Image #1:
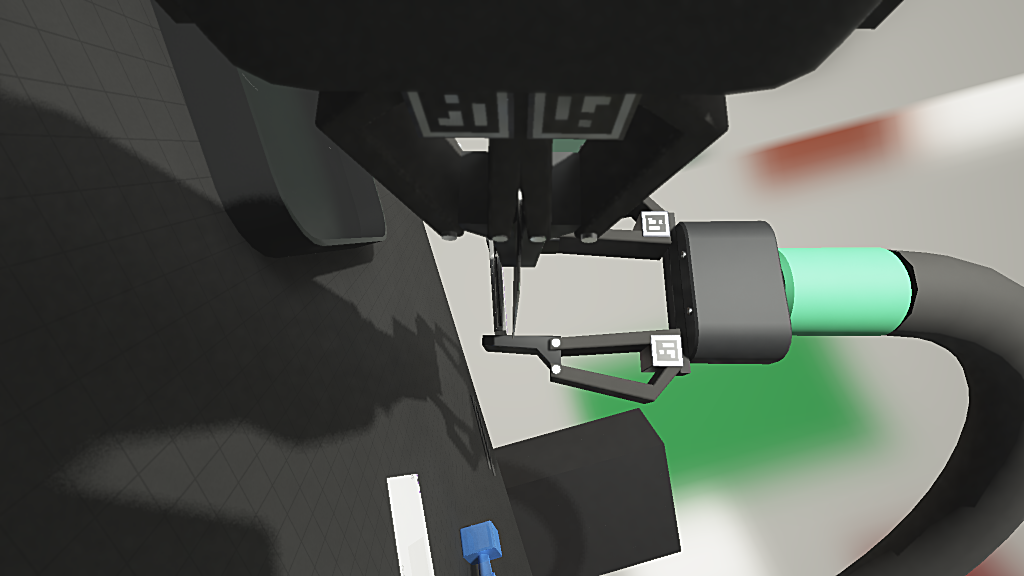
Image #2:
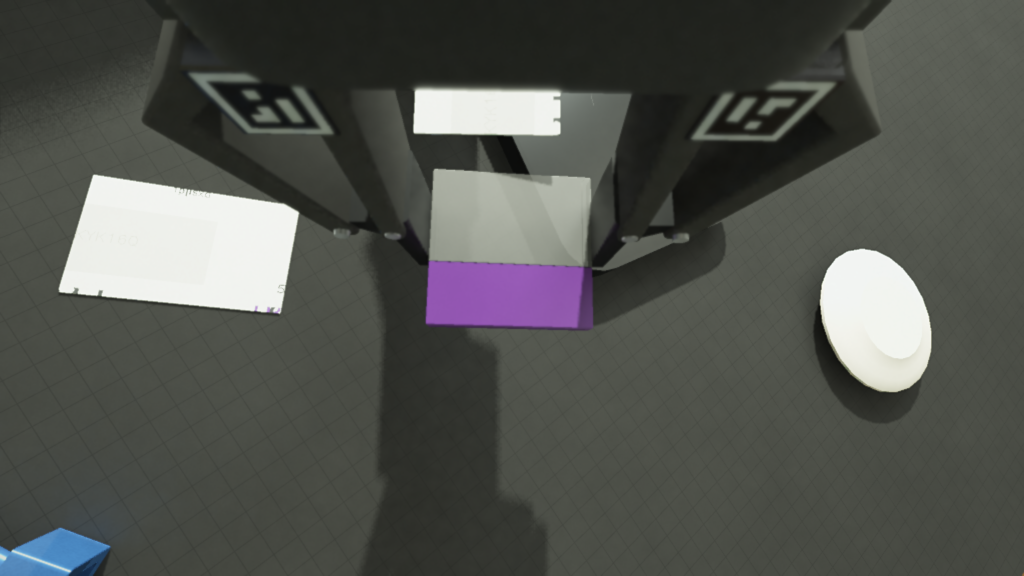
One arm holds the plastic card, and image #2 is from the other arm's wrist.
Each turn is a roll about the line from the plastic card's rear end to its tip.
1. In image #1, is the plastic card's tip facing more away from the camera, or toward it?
Away
